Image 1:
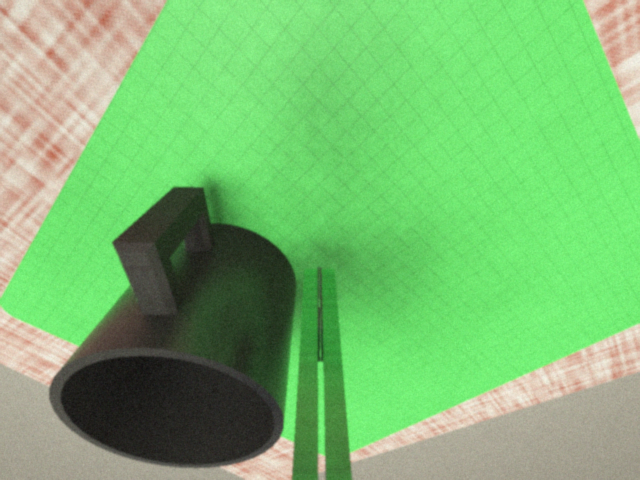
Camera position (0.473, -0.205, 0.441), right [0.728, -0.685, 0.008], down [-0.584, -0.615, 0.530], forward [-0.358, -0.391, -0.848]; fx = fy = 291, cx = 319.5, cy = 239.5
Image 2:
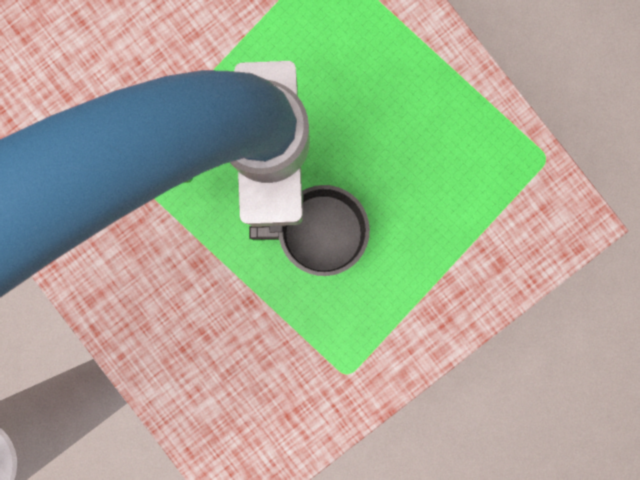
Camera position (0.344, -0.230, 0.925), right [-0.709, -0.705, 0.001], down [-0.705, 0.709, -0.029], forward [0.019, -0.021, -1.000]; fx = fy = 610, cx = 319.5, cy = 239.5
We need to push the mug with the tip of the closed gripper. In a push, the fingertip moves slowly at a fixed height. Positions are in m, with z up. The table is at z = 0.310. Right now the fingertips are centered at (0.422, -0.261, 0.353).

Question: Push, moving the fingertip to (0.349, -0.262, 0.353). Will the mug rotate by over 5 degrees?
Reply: Yes
